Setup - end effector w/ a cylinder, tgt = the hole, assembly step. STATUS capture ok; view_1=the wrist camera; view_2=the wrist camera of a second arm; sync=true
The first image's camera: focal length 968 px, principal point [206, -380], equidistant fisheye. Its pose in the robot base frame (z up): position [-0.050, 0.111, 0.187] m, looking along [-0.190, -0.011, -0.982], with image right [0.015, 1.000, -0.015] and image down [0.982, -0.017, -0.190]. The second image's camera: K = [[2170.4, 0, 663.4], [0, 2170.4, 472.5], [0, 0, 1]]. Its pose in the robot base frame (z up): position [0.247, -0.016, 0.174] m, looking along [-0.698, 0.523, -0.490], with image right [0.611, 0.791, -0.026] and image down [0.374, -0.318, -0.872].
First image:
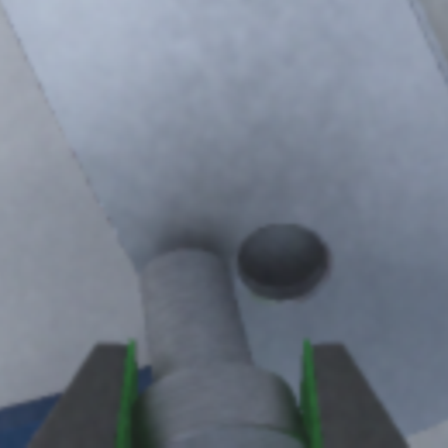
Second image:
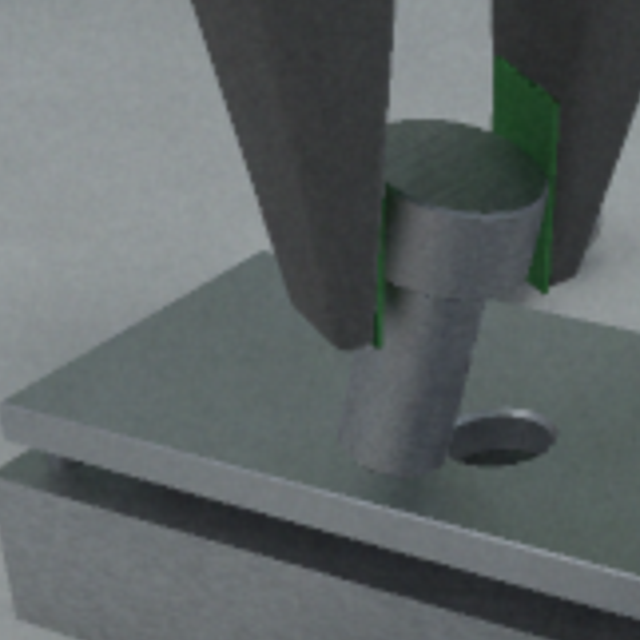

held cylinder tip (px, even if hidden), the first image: [183, 275]
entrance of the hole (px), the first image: [282, 265]
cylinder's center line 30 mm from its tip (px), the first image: [211, 408]
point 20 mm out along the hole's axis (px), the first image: [290, 323]
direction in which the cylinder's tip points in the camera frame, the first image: [-0.14, -0.06, 0.99]
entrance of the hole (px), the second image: [496, 436]
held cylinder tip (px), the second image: [391, 450]
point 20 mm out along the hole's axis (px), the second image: [486, 301]
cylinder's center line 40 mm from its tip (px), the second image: [451, 184]
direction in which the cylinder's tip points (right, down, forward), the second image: [-0.25, 0.79, 0.56]
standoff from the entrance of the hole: 0.4 cm
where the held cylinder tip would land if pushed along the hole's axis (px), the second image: [394, 473]
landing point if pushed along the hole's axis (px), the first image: [184, 266]
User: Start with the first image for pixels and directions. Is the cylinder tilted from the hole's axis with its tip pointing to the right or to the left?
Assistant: left
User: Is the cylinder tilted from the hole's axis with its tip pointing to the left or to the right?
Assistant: left
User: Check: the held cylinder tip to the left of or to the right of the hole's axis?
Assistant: left
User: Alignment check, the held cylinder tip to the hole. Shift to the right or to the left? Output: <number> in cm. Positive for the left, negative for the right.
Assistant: -1.6
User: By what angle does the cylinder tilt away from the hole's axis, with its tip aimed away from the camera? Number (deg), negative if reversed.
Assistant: -15
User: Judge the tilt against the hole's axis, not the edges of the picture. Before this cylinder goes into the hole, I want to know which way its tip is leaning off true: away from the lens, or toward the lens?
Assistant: Toward the lens
